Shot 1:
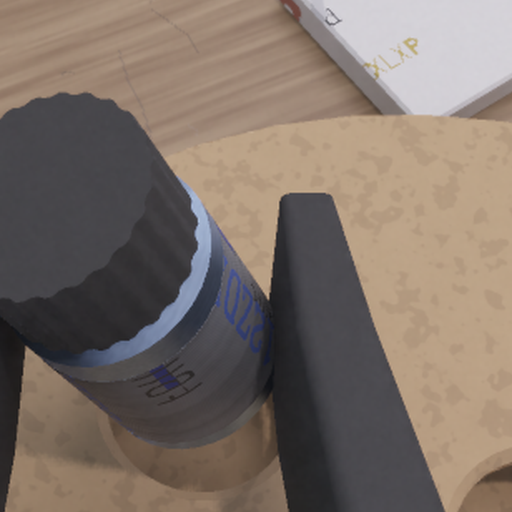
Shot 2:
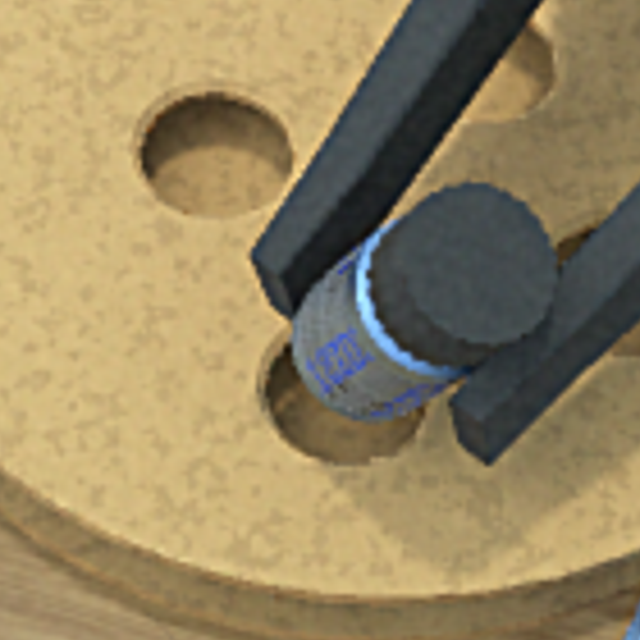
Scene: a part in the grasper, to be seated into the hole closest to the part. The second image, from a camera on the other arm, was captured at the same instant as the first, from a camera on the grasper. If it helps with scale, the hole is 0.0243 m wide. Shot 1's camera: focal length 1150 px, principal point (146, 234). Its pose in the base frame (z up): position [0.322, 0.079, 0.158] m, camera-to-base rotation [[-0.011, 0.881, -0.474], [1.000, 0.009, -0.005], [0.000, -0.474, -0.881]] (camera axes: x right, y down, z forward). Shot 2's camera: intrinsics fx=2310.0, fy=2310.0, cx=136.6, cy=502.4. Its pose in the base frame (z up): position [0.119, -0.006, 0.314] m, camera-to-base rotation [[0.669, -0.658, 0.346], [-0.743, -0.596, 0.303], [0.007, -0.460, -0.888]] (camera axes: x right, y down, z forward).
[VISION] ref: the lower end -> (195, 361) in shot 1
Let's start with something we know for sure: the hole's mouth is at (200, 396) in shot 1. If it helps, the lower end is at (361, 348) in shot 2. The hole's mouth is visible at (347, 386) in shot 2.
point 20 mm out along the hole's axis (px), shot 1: (207, 334)
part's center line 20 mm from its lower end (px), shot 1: (132, 292)
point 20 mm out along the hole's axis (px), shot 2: (360, 314)
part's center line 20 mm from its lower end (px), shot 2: (414, 309)
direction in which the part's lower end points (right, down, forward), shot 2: [-0.27, 0.20, 0.94]
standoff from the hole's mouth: 11.9 mm
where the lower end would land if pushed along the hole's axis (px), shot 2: (353, 390)
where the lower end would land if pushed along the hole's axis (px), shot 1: (191, 396)
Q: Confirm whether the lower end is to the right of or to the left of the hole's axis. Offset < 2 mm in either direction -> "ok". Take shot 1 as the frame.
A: ok
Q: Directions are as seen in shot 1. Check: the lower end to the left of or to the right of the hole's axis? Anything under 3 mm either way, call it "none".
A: none
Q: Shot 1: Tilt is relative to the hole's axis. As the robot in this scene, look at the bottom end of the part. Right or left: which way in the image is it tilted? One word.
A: right
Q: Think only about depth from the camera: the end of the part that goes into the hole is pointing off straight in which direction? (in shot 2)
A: Away from the camera
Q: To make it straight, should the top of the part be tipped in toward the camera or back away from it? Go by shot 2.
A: It should be tipped 12 degrees back away from the camera.
